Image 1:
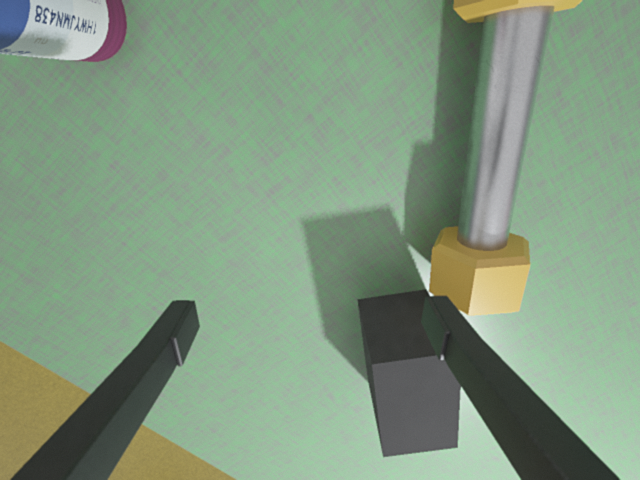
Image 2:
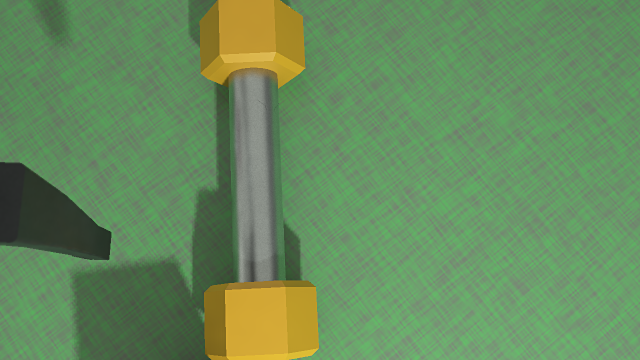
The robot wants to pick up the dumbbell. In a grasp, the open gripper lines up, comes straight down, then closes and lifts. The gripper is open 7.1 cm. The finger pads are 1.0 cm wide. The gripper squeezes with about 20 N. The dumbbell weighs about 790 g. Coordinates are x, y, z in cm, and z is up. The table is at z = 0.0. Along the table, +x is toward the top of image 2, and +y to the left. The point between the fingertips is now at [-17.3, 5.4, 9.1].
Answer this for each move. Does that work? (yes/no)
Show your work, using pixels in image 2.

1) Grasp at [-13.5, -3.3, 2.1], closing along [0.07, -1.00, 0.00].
Open fingertips: [181, 182] and [330, 172]
Their height above the table: 2.1 cm
Way in: clear.
The fingers overlap it by 1.3 cm from their tips.
Width at the pads: 2.3 cm
Once gripped, the pads press on it head-on.
Weight: about 790 g
Center of mass: [256, 176], 0.1 cm horizontally from the middle of where it's gripped
The pads can hold that.
Answer: yes
